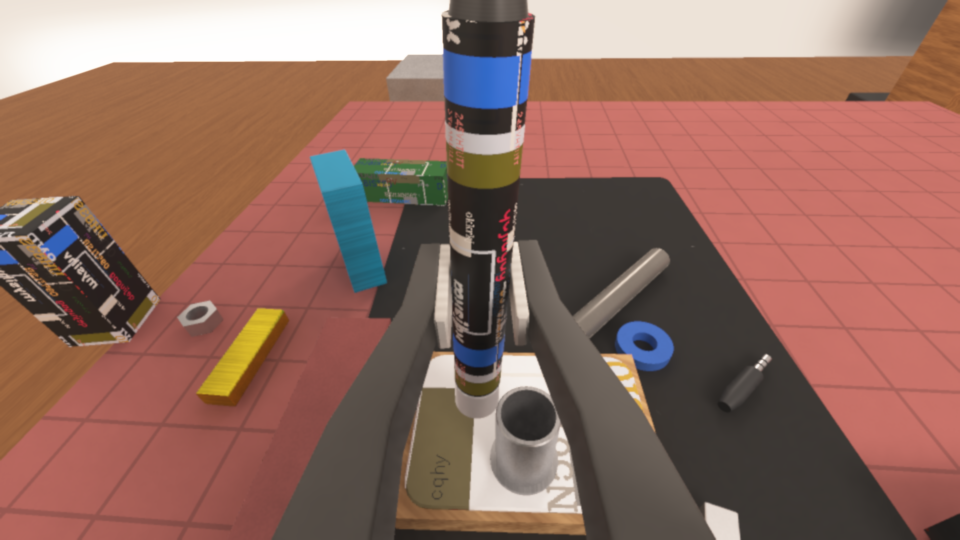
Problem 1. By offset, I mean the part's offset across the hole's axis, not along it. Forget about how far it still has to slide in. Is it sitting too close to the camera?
No

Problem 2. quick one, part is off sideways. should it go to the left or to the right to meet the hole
to the right

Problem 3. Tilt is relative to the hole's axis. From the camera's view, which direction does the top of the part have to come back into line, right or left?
Left

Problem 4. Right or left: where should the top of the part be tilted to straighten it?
left

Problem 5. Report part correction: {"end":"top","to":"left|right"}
{"end":"top","to":"left"}
